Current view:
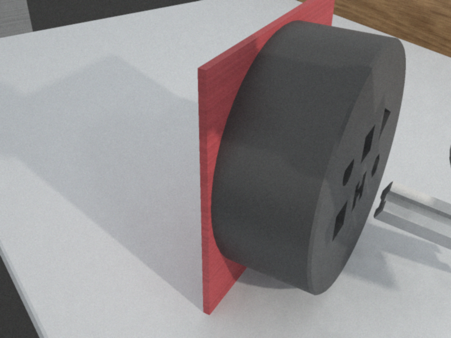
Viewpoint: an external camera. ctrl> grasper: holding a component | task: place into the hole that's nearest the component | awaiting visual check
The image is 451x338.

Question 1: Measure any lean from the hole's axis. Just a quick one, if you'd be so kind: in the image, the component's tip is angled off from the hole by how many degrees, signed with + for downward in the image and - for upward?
-5°
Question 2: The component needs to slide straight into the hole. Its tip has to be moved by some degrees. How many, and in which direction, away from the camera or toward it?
16 degrees, away from the camera.
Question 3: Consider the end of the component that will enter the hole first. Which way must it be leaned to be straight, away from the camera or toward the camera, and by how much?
Away from the camera, 16°
